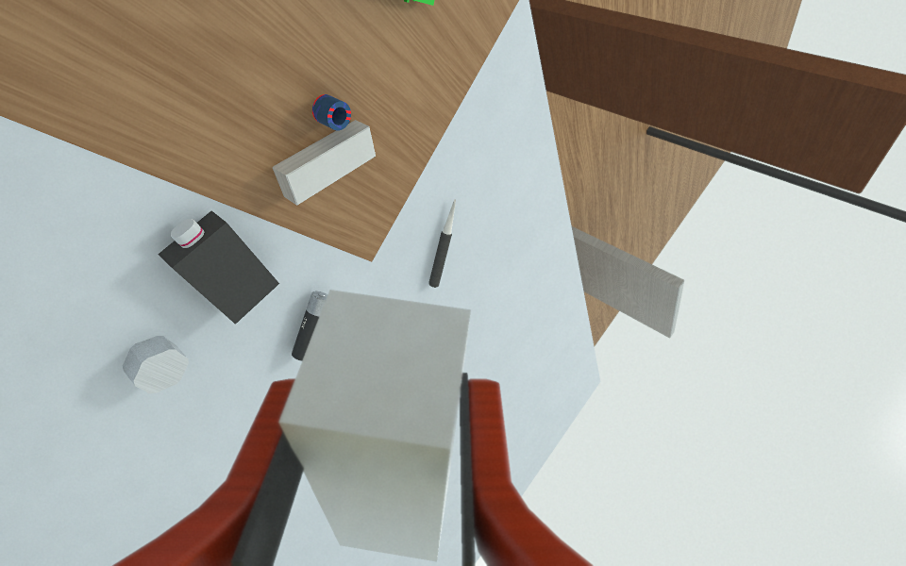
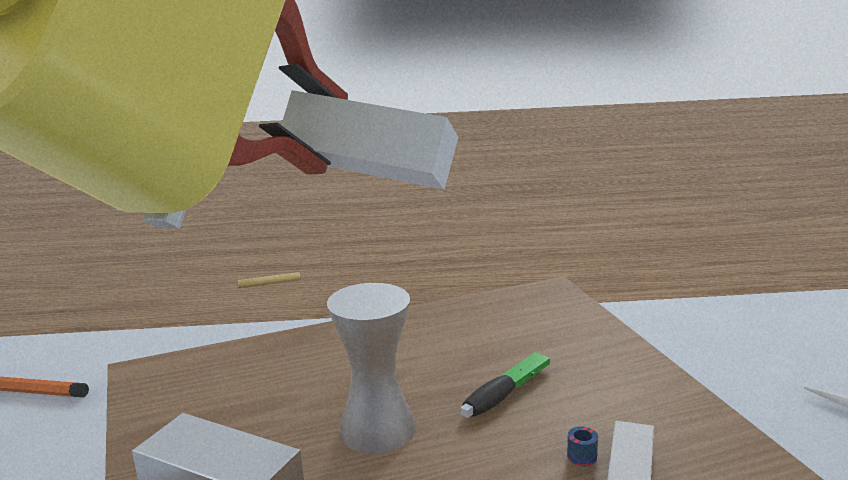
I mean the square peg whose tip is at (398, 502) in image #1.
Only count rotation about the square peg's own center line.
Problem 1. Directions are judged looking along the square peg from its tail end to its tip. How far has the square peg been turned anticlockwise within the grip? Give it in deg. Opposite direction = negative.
-8
